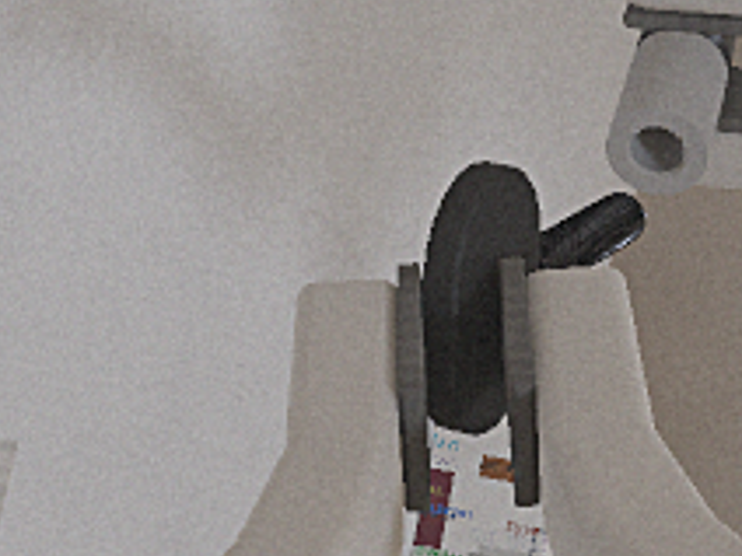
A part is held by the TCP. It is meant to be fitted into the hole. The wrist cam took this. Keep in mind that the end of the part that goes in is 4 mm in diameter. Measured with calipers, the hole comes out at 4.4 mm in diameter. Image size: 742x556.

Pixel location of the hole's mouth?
(656, 152)

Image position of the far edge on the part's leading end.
(613, 239)

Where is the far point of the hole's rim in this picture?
(650, 173)

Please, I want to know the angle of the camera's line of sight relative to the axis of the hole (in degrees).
35

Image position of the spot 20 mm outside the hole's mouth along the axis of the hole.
(614, 302)

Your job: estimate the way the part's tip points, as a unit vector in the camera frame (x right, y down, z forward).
[0.48, -0.15, 0.86]

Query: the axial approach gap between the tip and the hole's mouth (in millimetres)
14.4

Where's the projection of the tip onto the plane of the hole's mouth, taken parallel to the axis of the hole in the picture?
(652, 113)

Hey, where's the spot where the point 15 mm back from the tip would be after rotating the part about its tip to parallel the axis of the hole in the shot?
(585, 343)

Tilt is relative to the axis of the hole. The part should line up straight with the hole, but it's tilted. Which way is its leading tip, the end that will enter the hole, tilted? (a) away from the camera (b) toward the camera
a

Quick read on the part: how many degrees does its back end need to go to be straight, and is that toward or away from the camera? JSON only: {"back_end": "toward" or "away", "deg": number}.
{"back_end": "away", "deg": 16}

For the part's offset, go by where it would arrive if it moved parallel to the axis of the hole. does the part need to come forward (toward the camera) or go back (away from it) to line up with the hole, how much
back, 3.6 mm

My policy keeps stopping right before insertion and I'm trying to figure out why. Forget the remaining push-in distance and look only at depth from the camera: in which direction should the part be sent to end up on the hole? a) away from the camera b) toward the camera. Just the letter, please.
a

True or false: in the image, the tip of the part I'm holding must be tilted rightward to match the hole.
False

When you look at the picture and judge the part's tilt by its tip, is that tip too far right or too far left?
The tip is too far right.
